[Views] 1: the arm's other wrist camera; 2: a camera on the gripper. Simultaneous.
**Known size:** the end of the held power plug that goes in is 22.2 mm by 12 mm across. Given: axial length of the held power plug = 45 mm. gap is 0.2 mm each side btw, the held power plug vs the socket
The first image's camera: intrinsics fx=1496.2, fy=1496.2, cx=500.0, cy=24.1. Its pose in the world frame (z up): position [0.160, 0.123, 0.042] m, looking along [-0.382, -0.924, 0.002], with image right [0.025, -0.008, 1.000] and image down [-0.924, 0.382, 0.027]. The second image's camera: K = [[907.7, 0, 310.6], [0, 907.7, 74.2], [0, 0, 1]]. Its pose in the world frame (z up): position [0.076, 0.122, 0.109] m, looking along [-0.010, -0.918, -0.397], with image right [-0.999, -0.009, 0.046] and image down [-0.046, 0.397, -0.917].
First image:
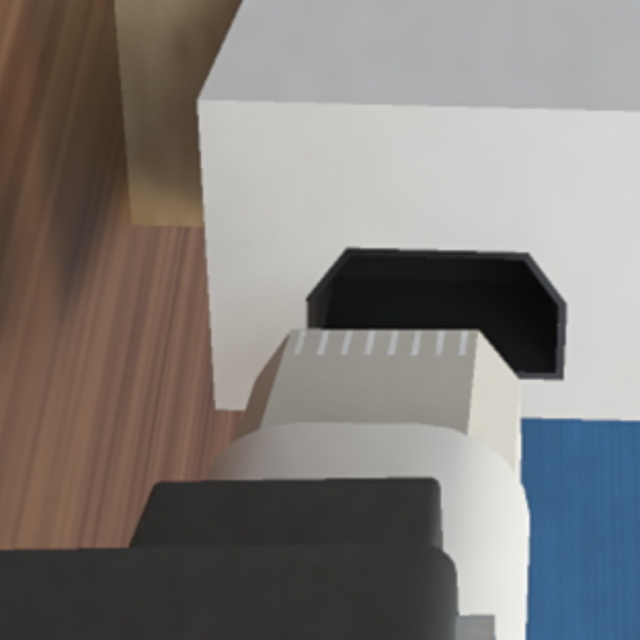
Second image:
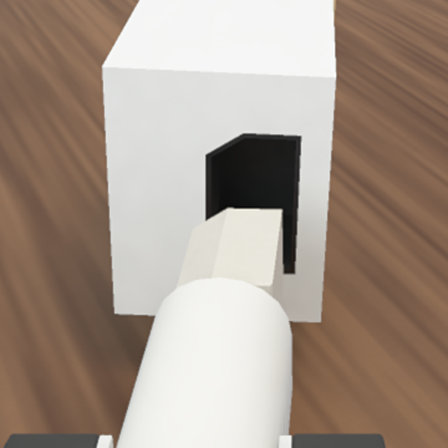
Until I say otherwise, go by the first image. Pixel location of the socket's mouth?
(436, 314)
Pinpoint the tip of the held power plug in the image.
(388, 389)
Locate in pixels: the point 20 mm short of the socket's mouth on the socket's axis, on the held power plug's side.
(424, 454)
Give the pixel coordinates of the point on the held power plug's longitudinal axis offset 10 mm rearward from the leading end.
(373, 464)
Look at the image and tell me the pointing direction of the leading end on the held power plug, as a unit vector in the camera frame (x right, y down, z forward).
[0.04, -0.35, 0.94]
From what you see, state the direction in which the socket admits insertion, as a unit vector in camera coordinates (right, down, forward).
[0.01, -0.38, 0.92]
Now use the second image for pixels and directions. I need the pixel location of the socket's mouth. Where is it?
(252, 205)
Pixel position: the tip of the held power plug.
(239, 275)
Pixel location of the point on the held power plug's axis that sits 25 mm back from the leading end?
(214, 414)
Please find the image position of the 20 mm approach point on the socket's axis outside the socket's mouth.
(241, 287)
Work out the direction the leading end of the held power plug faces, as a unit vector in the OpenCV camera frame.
[0.04, -0.43, 0.90]
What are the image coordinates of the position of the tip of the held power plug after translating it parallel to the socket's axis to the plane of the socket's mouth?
(246, 225)
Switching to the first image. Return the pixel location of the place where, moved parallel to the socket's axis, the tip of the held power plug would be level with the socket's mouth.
(398, 306)
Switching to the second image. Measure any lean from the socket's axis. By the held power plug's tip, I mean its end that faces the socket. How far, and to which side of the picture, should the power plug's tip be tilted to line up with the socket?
2° to the left
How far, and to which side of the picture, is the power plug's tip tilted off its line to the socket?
2° to the right
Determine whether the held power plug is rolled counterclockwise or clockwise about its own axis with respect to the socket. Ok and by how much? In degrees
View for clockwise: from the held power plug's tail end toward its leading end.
Counterclockwise, 3 deg
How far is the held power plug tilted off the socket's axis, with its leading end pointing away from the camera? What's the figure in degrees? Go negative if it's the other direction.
-2
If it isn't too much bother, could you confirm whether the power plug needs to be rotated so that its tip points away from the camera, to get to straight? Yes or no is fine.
Yes
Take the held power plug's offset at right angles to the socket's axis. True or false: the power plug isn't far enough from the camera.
False
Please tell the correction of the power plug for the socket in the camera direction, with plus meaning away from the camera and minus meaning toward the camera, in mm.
-3.6 mm
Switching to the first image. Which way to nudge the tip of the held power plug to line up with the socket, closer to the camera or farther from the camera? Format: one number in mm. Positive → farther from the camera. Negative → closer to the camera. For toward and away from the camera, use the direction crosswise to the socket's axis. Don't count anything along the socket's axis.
0.5
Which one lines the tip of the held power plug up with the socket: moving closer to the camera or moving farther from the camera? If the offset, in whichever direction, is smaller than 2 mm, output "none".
none
